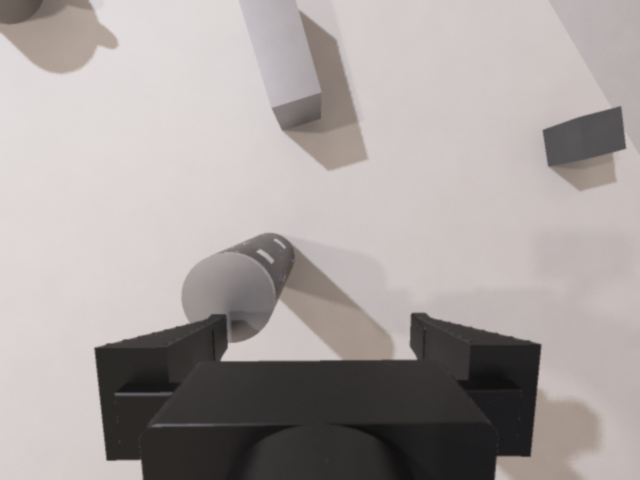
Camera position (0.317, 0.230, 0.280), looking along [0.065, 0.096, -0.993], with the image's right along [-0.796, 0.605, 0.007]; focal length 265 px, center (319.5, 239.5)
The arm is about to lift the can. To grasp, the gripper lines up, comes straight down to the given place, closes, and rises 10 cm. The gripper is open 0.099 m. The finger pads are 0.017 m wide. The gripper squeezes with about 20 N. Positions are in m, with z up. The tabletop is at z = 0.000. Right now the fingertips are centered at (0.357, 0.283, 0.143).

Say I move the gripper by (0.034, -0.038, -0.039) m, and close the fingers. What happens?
It's held firmly, and lifts cleanly.
